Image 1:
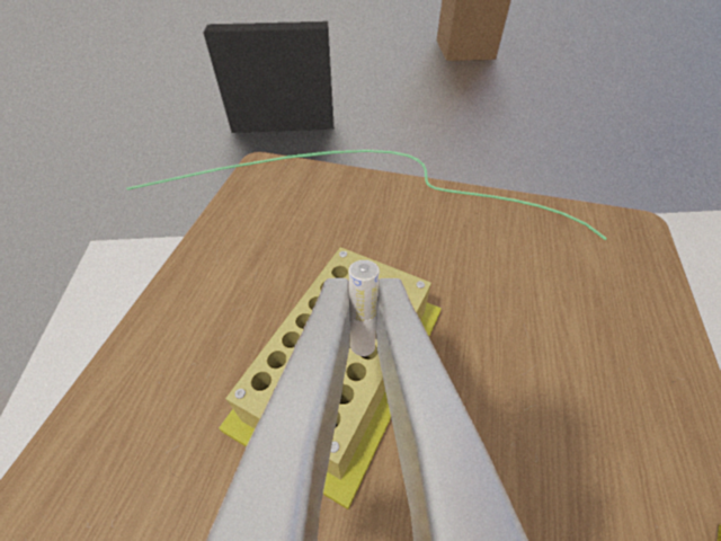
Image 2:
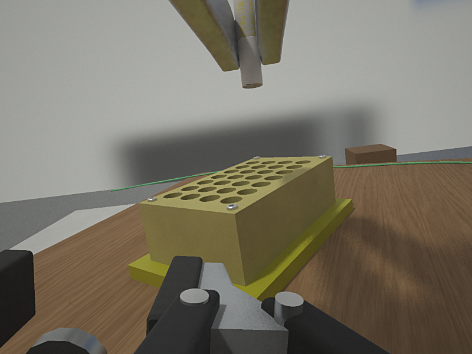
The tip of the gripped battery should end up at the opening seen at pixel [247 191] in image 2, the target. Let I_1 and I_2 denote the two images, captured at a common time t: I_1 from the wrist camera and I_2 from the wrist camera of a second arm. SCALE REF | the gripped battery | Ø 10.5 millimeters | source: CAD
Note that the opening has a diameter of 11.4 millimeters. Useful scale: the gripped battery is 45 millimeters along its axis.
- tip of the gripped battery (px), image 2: (252,86)
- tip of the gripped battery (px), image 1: (362,346)
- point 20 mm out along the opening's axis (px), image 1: (342,378)
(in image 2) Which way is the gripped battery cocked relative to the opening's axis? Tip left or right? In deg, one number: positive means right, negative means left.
-1.3
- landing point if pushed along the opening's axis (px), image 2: (265,190)
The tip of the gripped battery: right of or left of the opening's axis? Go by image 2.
right
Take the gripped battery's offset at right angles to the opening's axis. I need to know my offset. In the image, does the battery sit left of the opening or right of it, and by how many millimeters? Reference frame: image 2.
Right of it, 10 mm
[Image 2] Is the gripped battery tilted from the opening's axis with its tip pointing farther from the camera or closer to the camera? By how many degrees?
closer, 8.3°
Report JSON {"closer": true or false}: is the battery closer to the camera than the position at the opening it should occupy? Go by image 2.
{"closer": true}
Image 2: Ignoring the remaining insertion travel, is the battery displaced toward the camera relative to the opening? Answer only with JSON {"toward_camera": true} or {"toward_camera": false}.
{"toward_camera": true}
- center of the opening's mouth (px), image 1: (343,394)
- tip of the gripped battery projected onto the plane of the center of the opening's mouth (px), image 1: (362,395)
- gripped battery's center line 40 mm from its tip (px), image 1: (363,277)
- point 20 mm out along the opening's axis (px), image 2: (242,155)
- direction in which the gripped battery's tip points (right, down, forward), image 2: [0.11, 0.99, 0.07]
